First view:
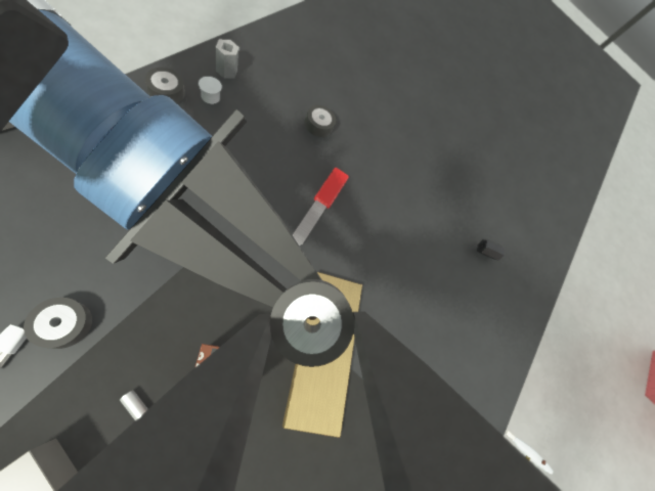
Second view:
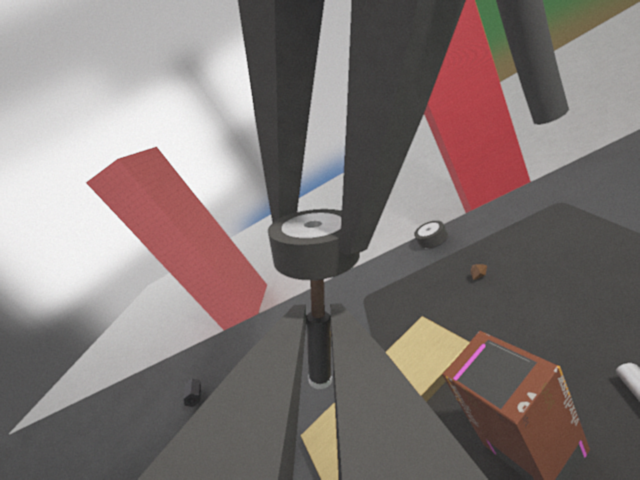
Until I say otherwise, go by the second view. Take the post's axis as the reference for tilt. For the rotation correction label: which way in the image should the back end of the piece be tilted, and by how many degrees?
Right, 4°
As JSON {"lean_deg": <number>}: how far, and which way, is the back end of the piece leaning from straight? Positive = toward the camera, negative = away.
{"lean_deg": 3}
